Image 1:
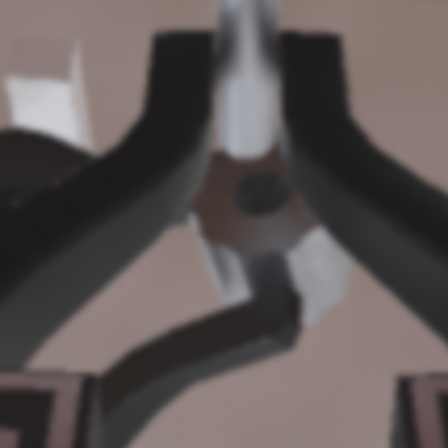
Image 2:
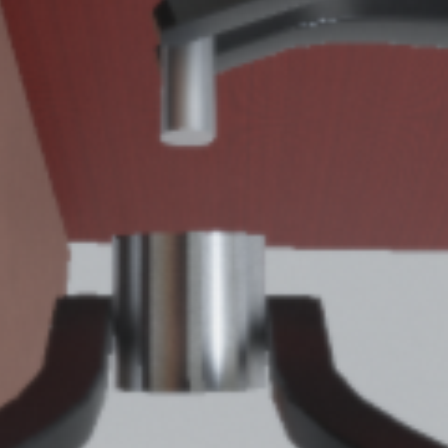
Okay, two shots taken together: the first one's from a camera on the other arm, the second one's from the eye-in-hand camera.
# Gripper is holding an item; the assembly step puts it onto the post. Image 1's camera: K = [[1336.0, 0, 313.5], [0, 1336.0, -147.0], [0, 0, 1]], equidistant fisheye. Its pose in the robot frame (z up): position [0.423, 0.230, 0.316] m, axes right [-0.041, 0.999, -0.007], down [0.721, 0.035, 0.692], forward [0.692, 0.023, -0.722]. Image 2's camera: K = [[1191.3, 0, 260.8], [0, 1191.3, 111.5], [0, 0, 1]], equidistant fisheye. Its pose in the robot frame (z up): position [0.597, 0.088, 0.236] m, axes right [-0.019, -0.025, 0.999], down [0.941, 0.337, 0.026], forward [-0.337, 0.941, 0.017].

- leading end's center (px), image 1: (261, 193)
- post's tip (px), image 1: (246, 134)
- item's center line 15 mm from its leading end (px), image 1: (280, 256)
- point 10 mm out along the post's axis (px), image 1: (246, 183)
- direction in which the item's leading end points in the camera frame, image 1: [-0.13, -0.74, -0.66]
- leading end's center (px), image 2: (187, 237)
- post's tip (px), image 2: (187, 137)
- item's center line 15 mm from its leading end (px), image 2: (189, 361)
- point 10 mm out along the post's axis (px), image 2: (187, 216)
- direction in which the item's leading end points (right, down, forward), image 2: [-0.02, -0.99, 0.17]
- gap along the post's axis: 12.2 mm
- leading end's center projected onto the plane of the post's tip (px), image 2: (187, 142)
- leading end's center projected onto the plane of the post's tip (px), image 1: (262, 135)
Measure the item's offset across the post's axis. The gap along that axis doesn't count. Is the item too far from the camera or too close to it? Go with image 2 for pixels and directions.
Too far from the camera, by 1.8 mm.
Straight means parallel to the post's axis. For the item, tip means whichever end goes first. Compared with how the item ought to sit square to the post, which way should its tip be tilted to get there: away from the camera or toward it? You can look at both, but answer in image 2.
Away from the camera
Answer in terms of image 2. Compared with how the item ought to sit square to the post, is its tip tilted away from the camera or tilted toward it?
Toward it
